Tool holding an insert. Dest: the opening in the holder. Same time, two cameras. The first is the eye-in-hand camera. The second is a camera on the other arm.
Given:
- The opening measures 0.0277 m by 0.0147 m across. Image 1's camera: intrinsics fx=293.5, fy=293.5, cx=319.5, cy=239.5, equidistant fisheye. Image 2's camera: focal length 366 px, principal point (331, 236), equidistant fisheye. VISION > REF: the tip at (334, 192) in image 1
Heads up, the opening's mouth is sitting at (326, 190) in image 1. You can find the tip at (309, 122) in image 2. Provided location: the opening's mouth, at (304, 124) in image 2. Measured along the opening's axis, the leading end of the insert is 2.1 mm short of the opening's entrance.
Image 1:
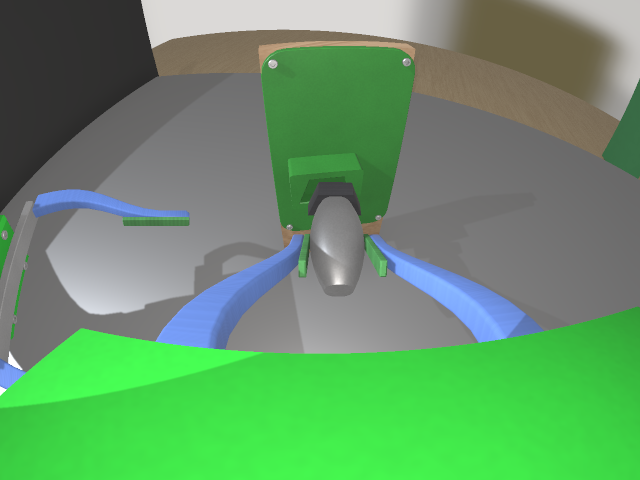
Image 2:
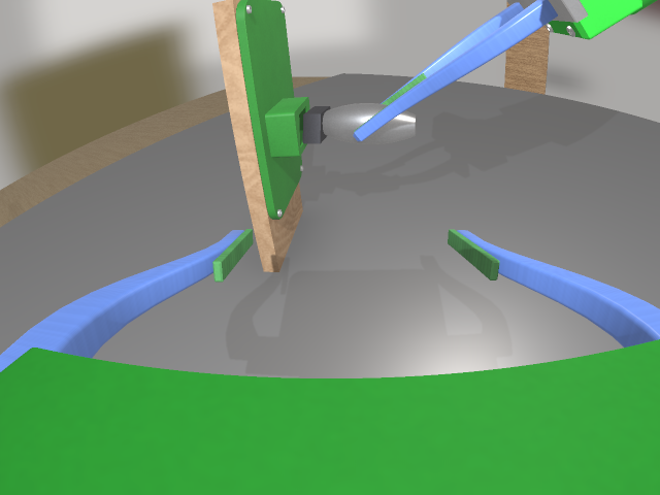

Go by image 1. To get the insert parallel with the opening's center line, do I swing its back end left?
no
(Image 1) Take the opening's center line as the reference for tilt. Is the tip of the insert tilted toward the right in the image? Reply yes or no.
yes
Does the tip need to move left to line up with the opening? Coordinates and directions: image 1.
yes
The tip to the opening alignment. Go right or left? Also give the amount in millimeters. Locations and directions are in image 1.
left, 3.5 mm
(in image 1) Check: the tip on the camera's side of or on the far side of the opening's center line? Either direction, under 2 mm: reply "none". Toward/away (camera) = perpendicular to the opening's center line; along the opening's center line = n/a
none
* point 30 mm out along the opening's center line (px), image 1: (338, 235)
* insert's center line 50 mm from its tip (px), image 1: (338, 278)
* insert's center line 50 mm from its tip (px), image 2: (404, 124)
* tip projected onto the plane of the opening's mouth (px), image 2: (305, 123)
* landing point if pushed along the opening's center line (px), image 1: (333, 189)
